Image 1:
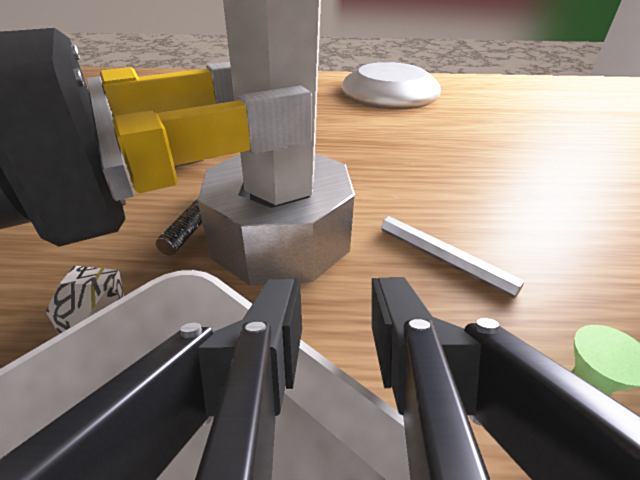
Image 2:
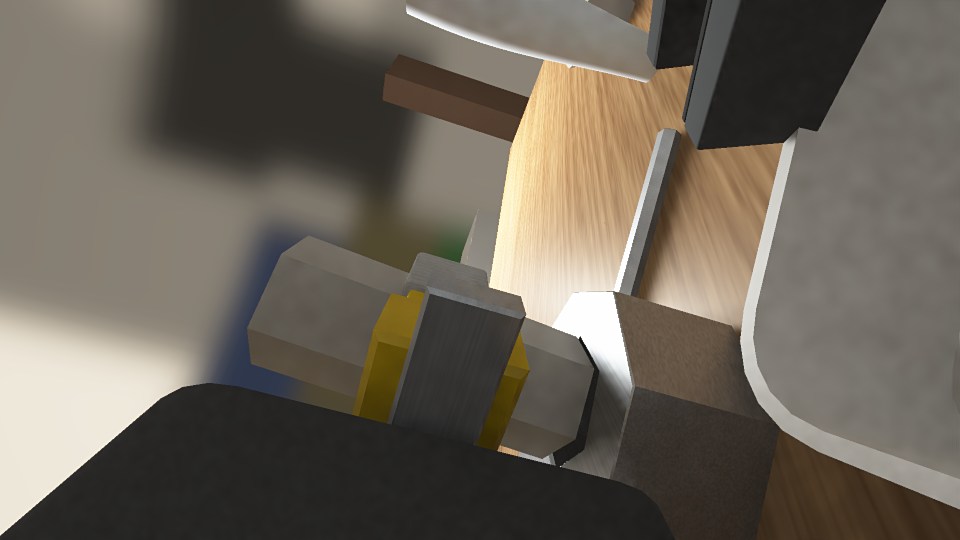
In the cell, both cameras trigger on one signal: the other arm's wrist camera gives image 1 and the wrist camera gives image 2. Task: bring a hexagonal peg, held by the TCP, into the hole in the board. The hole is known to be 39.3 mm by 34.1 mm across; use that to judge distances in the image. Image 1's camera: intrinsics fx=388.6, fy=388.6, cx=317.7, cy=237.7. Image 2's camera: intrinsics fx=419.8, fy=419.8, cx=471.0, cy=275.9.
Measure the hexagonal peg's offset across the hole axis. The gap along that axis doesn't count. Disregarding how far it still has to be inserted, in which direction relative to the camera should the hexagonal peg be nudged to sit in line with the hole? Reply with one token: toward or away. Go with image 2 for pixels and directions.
toward
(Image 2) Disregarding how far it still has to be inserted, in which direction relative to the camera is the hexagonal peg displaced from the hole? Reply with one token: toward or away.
away
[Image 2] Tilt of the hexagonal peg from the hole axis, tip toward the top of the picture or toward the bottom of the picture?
down
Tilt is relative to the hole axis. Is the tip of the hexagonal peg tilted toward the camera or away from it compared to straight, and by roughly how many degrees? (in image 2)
Away from the camera, 4°
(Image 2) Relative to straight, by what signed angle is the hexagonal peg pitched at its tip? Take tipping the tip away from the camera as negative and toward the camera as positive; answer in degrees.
-4°
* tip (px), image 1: (280, 181)
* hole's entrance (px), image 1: (276, 185)
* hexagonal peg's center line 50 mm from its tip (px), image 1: (277, 84)
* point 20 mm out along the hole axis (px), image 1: (274, 149)
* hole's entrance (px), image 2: (567, 401)
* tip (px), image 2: (559, 395)
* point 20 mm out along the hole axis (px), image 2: (505, 385)
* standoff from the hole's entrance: 1.9 mm
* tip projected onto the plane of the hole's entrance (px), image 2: (565, 397)
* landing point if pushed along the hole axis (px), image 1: (280, 184)
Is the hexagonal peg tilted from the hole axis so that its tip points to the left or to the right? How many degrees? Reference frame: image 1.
left, 1°
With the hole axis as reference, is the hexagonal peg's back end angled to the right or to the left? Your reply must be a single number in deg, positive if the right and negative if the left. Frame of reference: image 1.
+1
